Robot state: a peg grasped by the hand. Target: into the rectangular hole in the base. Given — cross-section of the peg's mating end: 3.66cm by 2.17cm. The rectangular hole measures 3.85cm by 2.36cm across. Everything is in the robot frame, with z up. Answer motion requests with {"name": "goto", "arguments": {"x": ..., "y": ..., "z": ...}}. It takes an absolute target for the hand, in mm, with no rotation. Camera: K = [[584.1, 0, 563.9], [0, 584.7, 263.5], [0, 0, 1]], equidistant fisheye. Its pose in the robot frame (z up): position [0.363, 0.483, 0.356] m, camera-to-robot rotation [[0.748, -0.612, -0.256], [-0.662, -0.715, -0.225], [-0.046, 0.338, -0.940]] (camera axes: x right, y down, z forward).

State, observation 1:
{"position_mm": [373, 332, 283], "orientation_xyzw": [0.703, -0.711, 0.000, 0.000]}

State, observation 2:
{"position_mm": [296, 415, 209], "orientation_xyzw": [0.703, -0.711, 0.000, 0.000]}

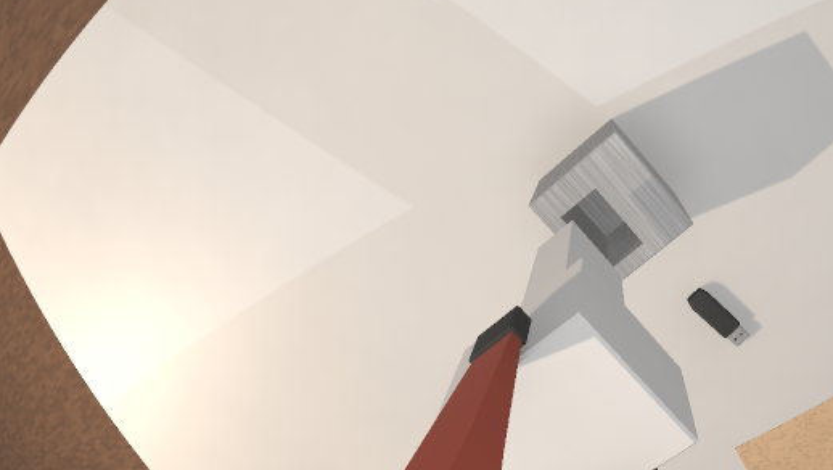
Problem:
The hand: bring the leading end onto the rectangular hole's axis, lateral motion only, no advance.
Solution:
{"name": "goto", "arguments": {"x": 310, "y": 414, "z": 209}}

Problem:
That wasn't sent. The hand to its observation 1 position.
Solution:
{"name": "goto", "arguments": {"x": 373, "y": 332, "z": 283}}
